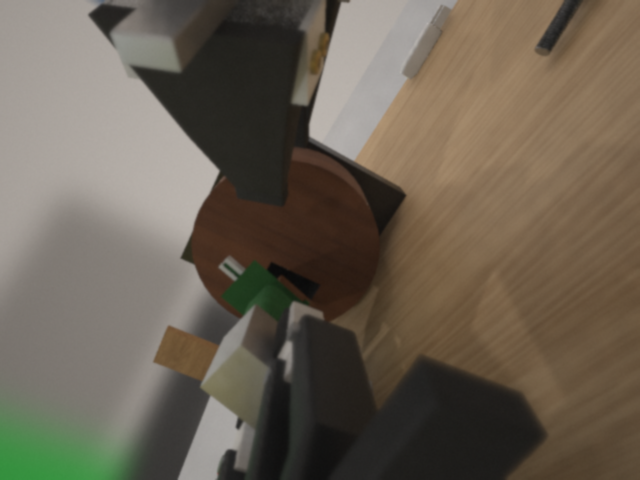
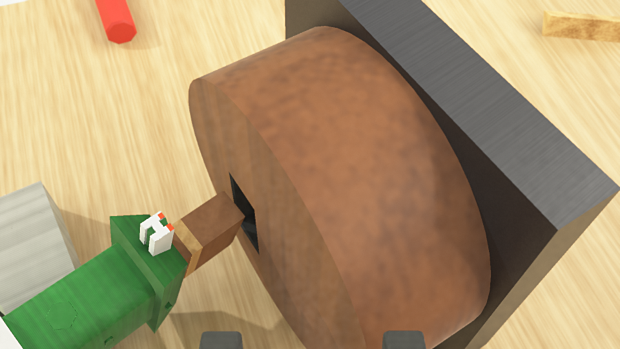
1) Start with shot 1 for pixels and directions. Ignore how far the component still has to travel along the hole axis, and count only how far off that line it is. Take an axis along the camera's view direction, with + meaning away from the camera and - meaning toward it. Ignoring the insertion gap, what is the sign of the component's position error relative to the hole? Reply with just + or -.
+
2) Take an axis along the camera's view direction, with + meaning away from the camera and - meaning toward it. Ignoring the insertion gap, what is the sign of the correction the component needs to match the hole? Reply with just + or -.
-
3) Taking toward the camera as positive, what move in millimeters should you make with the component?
4.8 mm
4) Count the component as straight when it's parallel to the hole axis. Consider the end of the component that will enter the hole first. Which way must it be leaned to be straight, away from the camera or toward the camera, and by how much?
Toward the camera, 12°
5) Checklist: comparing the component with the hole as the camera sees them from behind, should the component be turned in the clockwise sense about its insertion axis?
No
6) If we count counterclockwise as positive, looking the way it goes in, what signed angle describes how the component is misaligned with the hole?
-15°
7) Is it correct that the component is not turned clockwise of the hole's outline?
No
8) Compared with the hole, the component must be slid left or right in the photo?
Left
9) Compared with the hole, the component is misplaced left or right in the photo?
Right
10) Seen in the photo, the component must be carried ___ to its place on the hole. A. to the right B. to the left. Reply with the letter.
B
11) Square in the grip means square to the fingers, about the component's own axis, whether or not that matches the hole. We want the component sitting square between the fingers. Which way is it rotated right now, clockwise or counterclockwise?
Right now it's rotated clockwise, by 18°.
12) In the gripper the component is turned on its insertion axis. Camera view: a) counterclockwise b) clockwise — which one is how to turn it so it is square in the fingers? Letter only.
a
